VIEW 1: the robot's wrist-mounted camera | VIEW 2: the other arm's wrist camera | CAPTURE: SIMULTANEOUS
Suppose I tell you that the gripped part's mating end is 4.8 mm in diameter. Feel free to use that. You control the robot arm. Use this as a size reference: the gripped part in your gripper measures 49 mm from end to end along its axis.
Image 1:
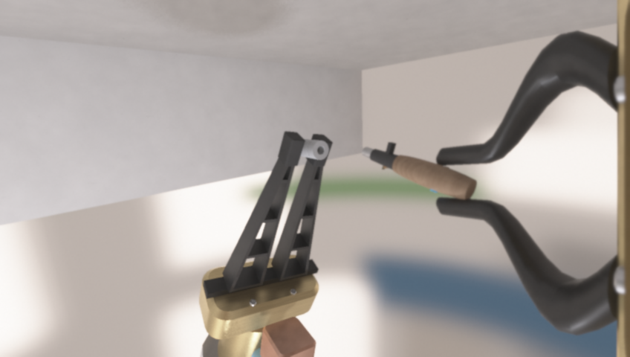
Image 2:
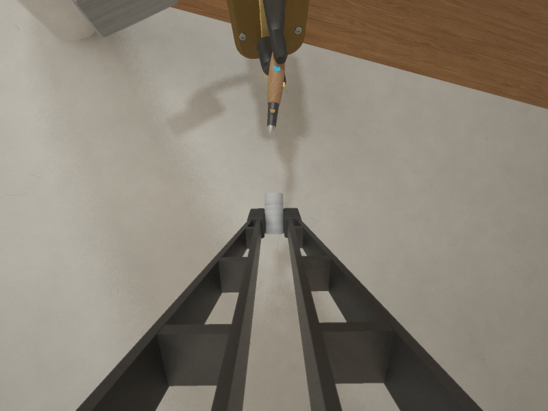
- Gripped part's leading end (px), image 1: (365, 151)
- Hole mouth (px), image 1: (320, 150)
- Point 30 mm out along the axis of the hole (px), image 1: (355, 155)
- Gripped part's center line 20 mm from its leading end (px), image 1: (400, 164)
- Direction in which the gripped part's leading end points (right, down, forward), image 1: [-0.62, -0.34, 0.71]
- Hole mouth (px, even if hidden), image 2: (273, 194)
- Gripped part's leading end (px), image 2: (270, 134)
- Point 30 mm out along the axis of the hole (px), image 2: (273, 146)
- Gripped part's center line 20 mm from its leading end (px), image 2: (273, 102)
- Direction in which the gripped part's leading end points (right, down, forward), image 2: [-0.10, 0.99, 0.09]
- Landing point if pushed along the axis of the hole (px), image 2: (271, 194)
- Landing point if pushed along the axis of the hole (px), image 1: (319, 145)

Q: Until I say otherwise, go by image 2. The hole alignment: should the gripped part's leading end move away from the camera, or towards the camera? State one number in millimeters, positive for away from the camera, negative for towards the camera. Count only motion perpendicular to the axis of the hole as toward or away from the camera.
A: -2.7

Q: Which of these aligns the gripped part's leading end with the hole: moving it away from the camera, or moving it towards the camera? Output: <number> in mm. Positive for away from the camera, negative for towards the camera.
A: -2.7

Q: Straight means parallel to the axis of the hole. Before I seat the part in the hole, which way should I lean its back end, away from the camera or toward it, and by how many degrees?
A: Away from the camera, by 10 degrees.

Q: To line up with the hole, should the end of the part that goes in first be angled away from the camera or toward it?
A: toward

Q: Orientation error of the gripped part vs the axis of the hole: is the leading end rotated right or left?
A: Left

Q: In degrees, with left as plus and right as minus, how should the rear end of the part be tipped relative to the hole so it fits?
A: +7°

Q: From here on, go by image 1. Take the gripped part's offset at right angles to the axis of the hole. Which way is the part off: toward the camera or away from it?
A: Toward the camera, 1.7 mm.

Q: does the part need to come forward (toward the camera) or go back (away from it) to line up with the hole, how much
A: back, 1.7 mm
